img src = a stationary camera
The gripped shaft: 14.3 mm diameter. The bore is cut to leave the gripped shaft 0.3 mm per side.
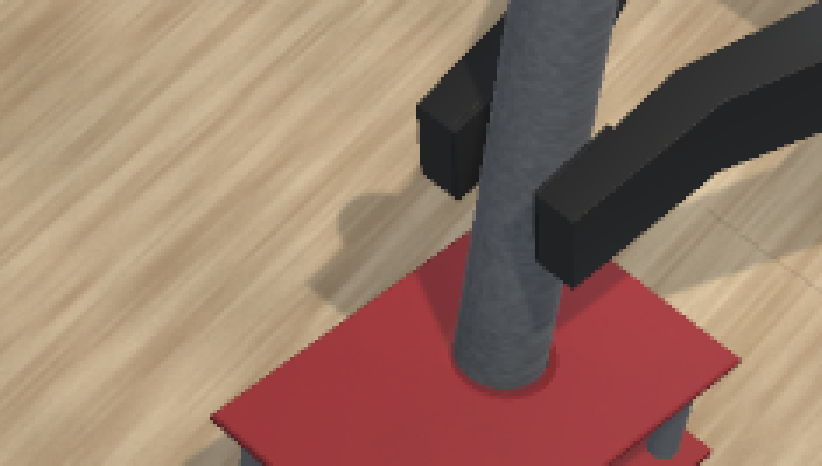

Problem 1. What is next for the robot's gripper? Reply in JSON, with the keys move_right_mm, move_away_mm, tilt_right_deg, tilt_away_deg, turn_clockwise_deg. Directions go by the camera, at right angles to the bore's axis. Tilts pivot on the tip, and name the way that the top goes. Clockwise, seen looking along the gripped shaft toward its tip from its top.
{"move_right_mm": 0.0, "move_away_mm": 0.0, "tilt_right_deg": 2, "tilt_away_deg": -1, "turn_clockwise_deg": 0}
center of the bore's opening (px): [499, 355]
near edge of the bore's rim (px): [491, 392]
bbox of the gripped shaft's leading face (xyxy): [453, 317, 547, 389]
